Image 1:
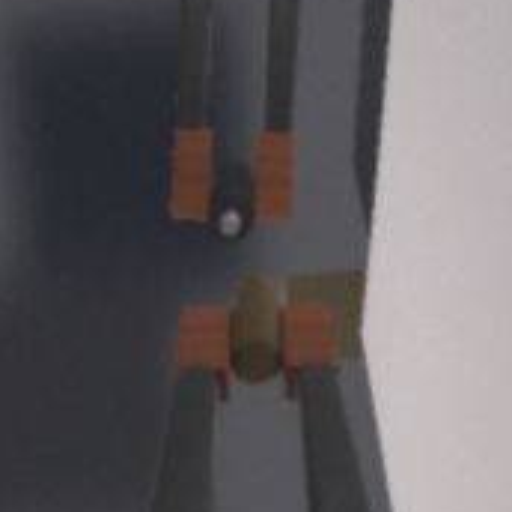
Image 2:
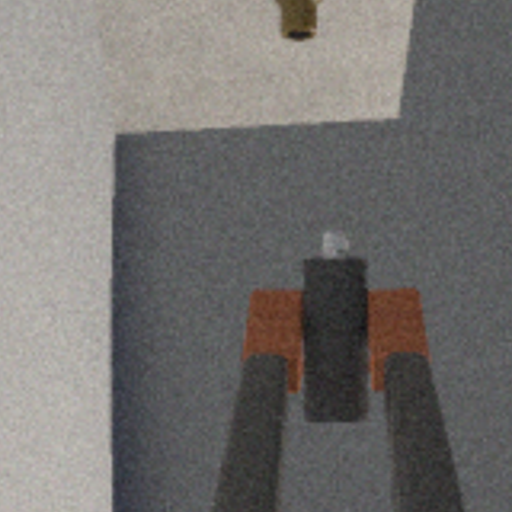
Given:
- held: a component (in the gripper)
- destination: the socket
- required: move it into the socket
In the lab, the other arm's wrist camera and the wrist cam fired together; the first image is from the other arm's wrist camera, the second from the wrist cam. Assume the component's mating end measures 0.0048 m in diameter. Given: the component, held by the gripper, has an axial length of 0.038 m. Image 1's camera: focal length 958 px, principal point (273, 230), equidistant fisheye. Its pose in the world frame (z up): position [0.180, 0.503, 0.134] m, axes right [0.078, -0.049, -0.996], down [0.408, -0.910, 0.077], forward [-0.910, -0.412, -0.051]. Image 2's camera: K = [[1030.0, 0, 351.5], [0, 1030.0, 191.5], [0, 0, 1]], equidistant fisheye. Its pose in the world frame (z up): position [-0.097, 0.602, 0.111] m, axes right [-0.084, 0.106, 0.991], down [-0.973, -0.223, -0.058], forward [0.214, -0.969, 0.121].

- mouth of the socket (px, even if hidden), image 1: (254, 287)
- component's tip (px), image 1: (229, 227)
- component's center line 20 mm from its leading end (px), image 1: (232, 200)
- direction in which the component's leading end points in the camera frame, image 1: [0.01, 0.39, -0.92]
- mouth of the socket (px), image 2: (298, 35)
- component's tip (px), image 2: (334, 233)
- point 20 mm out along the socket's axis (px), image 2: (300, 125)
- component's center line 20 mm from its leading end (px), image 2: (335, 331)
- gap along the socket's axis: 0.0420 m
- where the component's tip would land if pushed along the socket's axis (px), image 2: (328, 40)
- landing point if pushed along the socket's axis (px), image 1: (227, 300)
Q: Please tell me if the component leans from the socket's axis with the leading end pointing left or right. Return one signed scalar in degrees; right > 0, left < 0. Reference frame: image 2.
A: +1
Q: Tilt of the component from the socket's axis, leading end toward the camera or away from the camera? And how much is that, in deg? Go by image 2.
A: 1° toward
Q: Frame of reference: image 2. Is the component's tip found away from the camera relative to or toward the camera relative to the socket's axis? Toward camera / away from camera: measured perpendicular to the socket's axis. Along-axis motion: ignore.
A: away
